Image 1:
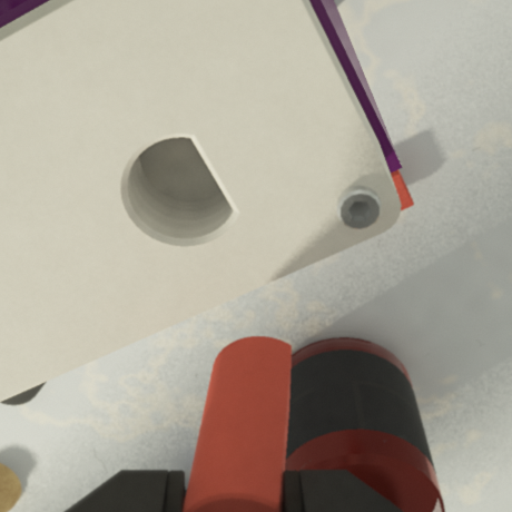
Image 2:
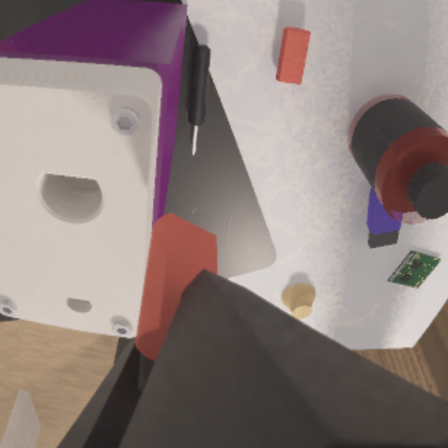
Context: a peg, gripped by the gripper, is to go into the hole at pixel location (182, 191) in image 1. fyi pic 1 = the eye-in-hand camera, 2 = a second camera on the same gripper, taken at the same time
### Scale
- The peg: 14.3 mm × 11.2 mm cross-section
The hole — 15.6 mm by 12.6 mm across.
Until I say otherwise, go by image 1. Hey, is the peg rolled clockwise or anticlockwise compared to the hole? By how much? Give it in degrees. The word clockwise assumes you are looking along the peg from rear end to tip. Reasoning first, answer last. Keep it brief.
Across its tip, its midline runs from [223, 371] to [301, 377]
Matched to the hole, that would run from [227, 386] to [297, 362]
So it's rolled about 28° clockwise
=> 28° clockwise
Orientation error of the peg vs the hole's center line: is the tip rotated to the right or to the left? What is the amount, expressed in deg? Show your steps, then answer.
Tip at [262, 374]
20 mm back along its center line: [248, 482]
If it were straight, that would be at [263, 476]
The difference has a component of 13.7 px to the left
At about 8.21 px/mm, that's 13.7 / 8.21 = 1.7 mm
Its rear end leans asin(1.7 / 20) = 5° that way, so its tip points to the right
=> 5° right
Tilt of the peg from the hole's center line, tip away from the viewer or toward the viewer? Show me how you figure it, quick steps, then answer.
If it were straight, the peg would be seen about 37° from end-on
It's seen about 41° from end-on
Its rear end leans 41 - 37 = 4° away from the viewer, so its tip points toward the viewer
=> Toward
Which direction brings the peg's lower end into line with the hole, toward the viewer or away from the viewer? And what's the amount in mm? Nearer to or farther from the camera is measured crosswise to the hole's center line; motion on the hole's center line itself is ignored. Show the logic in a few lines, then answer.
Image 1: tip at [262, 374], hole at [182, 191]
Image 2: tip at [184, 234], hole at [69, 194]
Let g be the gap along the axis, d the offset away from image 1's camera, and s the offset to the right in image 1
s ≈ 13.0 mm
In image 1 it looks 23.5 mm out along the axis: 0.43 g + 0.9 d - 0.12 s = 23.5
In image 2 it looks -3.4 mm out along the axis: 0.62 g + 0.1 d - 0.78 s = -3.4
Solving: g = 6.9 mm, d = 24.5 mm
=> 24.5 mm toward
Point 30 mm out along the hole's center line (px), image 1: [159, 311]
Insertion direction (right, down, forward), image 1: [0.03, -0.42, 0.91]
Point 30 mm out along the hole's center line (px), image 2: [25, 284]
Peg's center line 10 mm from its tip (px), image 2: [181, 268]
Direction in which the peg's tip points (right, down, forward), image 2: [0.05, -0.53, 0.85]
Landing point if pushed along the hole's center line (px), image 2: [185, 215]
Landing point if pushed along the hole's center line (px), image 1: [261, 345]
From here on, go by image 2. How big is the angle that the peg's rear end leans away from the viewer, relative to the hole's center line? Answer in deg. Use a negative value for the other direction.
6
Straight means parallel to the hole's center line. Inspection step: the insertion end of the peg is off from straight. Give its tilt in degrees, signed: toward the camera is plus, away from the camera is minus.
6°
